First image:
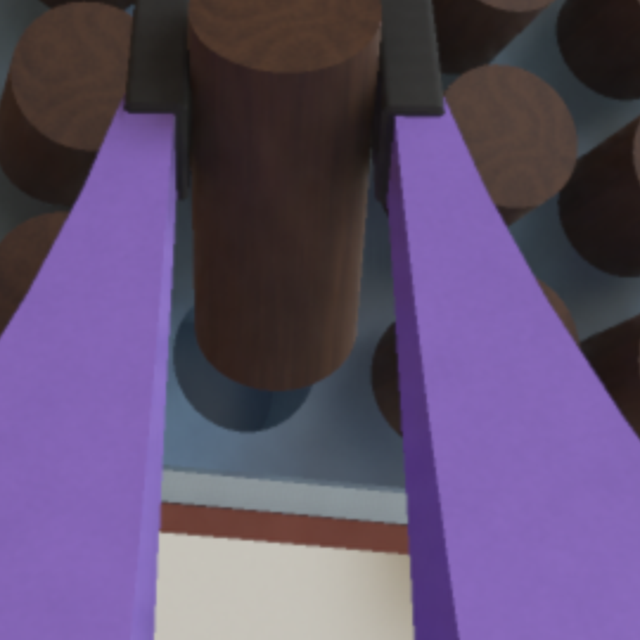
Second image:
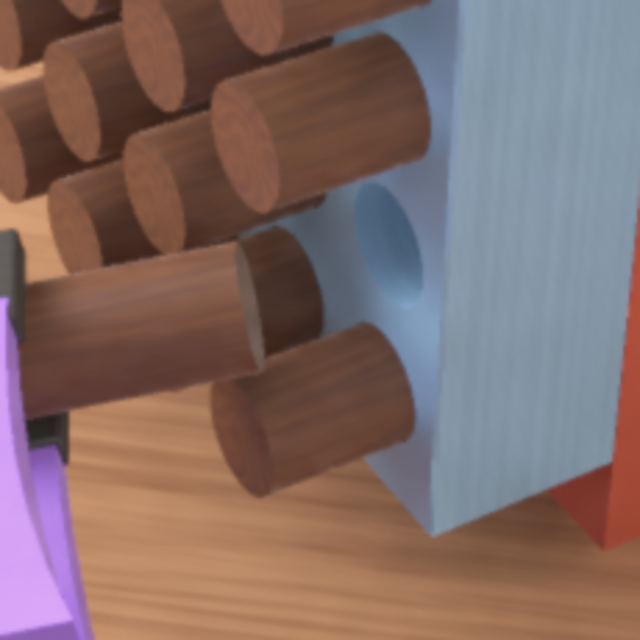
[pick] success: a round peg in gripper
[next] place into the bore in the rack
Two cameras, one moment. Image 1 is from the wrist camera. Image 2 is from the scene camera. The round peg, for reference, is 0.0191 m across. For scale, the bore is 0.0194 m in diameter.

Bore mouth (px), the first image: [245, 357]
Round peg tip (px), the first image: [275, 324]
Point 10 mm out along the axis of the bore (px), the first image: [263, 342]
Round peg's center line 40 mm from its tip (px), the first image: [283, 71]
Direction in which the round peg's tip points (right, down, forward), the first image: [-0.01, 0.76, 0.64]
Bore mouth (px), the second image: [388, 244]
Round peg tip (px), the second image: [249, 307]
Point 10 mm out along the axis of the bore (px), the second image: [329, 265]
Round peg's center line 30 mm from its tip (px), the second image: [42, 348]
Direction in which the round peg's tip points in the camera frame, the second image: [0.98, -0.19, 0.04]
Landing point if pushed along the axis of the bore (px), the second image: [390, 256]
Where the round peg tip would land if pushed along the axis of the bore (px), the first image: [232, 360]
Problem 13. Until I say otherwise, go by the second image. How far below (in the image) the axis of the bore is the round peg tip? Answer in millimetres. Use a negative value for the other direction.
1.7
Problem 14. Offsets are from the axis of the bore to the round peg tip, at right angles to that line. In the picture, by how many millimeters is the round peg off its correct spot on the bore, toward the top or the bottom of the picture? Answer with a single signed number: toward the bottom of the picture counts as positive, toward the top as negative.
+1.7 mm
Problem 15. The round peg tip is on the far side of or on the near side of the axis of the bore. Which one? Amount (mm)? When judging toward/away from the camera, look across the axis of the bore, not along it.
Far side, 0.8 mm
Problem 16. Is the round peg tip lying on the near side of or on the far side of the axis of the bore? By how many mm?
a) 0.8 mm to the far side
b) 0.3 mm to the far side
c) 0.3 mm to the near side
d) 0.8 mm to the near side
a
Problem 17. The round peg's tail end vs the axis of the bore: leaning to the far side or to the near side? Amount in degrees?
Far side, 29°
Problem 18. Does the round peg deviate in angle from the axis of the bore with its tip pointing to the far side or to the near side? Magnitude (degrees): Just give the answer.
Near side, 29°
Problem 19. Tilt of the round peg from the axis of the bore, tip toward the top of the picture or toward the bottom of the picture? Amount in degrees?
Down, 9°
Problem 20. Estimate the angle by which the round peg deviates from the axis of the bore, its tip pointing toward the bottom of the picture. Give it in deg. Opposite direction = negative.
9
